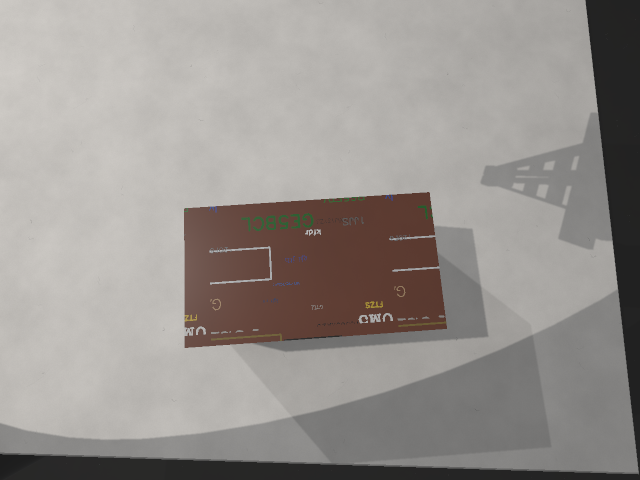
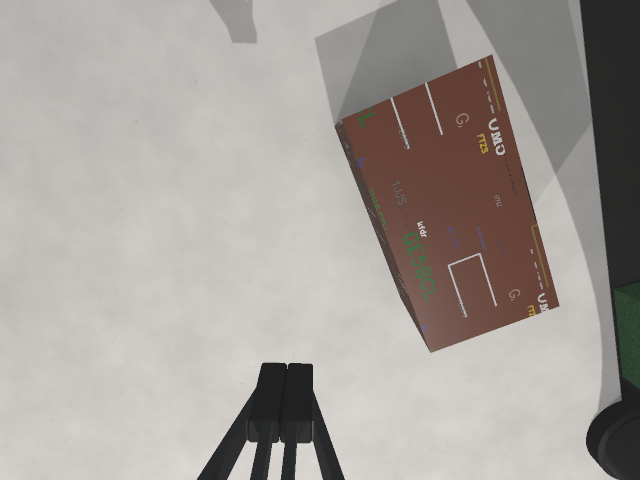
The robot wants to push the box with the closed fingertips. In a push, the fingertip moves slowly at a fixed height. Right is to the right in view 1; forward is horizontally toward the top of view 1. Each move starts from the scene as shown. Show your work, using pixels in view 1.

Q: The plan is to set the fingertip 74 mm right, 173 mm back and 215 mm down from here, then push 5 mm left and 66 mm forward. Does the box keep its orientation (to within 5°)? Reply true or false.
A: Center of mass: [312, 273]
Path: [405, 357] to [397, 281]
Looking along the push, its line passes 76 mm right of the center of mass.
Pushing on the right turns it counterclockwise.
Answer: false

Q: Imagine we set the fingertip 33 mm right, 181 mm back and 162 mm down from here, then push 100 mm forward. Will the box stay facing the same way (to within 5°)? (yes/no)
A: Center of mass: [312, 273]
Path: [366, 379] to [363, 244]
Looking along the push, its line passes 40 mm right of the center of mass.
Pushing on the right turns it counterclockwise.
Answer: no

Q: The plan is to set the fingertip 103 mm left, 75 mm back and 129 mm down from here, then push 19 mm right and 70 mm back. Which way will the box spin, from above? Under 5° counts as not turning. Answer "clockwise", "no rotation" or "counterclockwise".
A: Center of mass: [312, 273]
Path: [173, 227] to [194, 331]
Looking along the push, its line passes 86 mm right of the center of mass.
Pushing on the right turns it counterclockwise.
Answer: counterclockwise

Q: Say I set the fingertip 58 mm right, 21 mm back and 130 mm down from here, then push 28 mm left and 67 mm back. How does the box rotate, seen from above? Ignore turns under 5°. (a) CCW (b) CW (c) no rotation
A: Center of mass: [312, 273]
Path: [402, 154] to [365, 245]
Looking along the push, its line passes 28 mm left of the center of mass.
Pushing on the left turns it clockwise.
Answer: b
